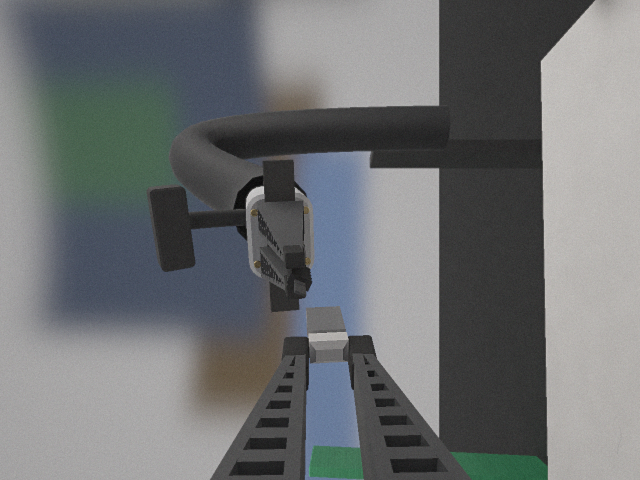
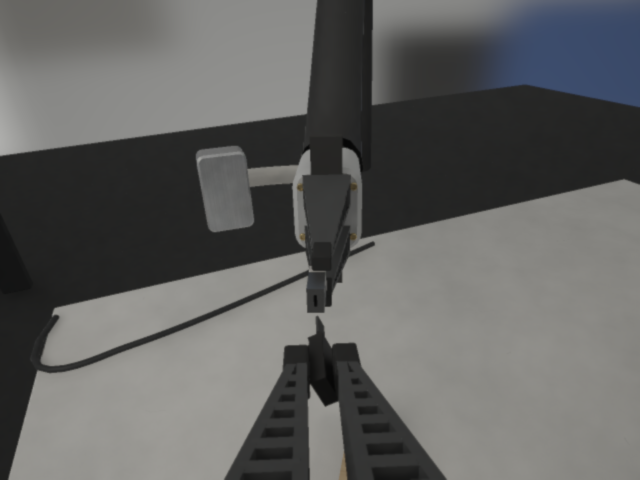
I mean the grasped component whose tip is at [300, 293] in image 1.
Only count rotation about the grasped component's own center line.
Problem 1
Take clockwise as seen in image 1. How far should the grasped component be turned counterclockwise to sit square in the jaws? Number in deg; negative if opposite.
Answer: 25.2
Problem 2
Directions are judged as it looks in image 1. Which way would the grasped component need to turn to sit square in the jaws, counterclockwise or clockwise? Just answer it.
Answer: counterclockwise
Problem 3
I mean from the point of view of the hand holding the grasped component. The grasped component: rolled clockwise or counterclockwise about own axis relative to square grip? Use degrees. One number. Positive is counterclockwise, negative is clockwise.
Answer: 25.2
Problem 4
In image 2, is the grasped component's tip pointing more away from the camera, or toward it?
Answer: away
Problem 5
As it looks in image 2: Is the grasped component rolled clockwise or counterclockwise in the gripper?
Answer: counterclockwise
